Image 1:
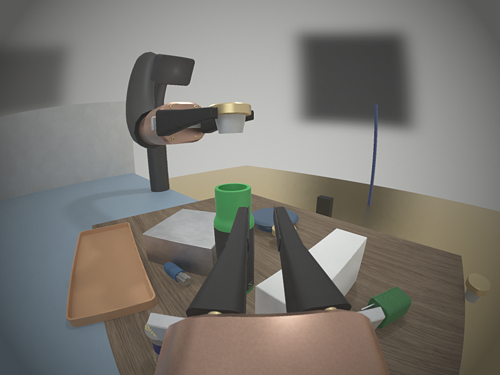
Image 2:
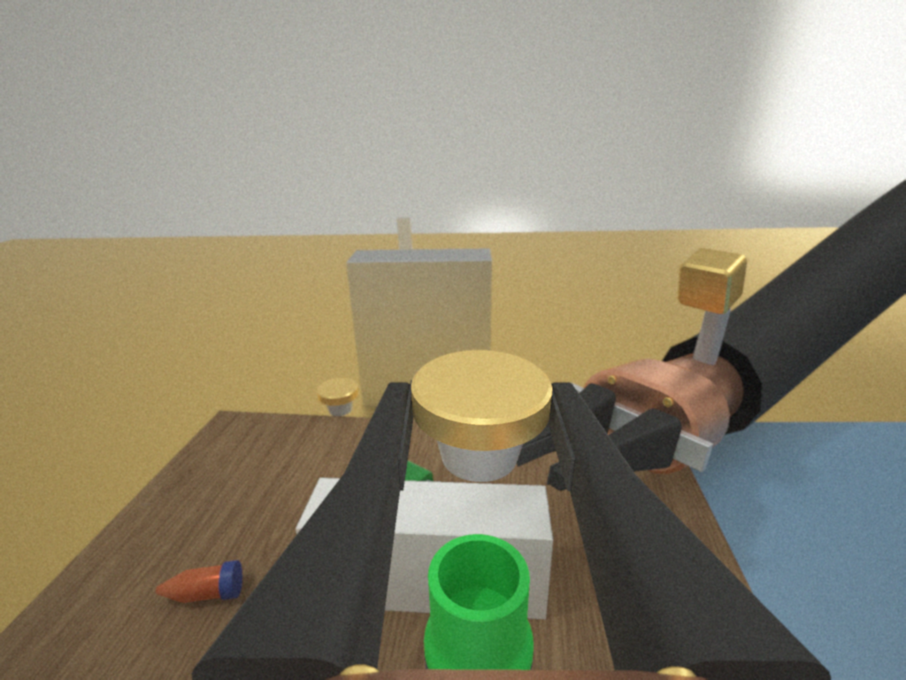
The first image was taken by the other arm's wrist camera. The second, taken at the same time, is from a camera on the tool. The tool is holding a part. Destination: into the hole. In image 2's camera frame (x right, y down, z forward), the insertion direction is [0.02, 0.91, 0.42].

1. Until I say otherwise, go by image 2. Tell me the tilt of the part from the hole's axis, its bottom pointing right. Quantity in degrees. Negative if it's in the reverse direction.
-1
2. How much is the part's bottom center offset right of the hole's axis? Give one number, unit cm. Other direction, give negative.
0.01
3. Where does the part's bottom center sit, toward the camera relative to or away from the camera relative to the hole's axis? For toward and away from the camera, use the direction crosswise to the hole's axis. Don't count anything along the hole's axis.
toward
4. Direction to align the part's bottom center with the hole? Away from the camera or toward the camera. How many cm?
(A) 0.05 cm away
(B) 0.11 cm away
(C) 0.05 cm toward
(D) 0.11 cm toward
B
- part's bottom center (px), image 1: (230, 133)
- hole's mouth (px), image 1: (232, 187)
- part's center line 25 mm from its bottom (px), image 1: (230, 106)
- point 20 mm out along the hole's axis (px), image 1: (232, 166)
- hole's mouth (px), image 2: (478, 572)
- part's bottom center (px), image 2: (479, 455)
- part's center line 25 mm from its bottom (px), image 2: (481, 383)
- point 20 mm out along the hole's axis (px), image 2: (478, 529)
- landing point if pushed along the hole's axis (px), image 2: (479, 575)
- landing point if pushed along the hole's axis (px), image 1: (231, 186)
